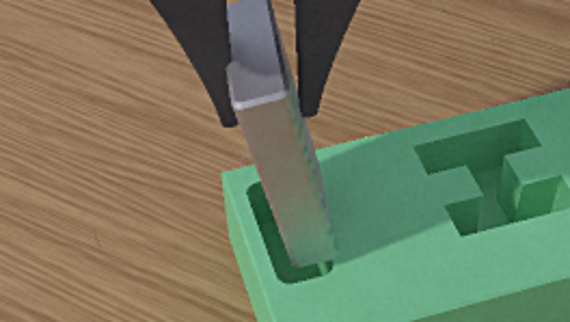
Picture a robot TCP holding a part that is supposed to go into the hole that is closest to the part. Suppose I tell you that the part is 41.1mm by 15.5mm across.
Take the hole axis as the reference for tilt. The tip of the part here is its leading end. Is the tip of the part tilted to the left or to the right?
The tip is tilted to the right.
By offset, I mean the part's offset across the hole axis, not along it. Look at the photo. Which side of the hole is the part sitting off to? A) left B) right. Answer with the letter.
B
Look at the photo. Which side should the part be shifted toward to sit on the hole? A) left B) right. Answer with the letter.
A
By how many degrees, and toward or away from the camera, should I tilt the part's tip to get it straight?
2 degrees, toward the camera.
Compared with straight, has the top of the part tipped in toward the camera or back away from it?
It has tipped 2 degrees in toward the camera.
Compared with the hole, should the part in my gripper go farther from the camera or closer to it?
It should go closer to the camera.
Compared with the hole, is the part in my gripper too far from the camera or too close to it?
It's too far from the camera.
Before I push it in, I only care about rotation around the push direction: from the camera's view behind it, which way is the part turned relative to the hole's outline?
Clockwise
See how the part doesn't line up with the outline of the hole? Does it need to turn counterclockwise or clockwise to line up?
counterclockwise
